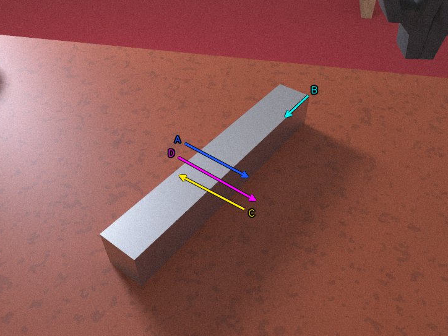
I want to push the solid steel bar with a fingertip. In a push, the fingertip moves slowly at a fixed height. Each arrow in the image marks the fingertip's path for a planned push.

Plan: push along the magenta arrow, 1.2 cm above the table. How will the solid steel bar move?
It slides, and turns counterclockwise by about 35° (seen from above).
